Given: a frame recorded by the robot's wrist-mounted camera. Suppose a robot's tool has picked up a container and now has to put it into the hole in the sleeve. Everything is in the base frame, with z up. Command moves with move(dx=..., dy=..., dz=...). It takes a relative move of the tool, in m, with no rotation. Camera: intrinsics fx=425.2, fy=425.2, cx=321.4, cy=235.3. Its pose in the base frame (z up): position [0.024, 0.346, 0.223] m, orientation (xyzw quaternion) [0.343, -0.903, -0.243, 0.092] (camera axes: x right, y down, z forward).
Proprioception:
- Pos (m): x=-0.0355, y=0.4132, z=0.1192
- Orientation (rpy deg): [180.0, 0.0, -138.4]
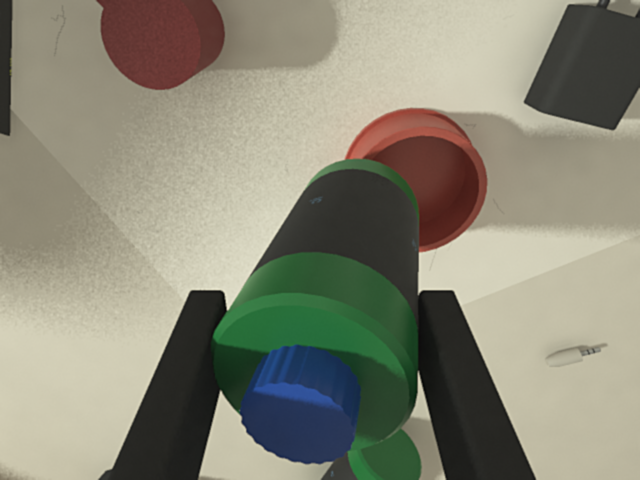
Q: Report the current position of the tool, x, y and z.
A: x=-0.0355, y=0.4132, z=0.1192
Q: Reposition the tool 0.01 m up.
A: move(dx=0.0000, dy=0.0000, dz=0.0100)
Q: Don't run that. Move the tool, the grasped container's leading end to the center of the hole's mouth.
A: move(dx=-0.0217, dy=-0.0217, dz=-0.0170)
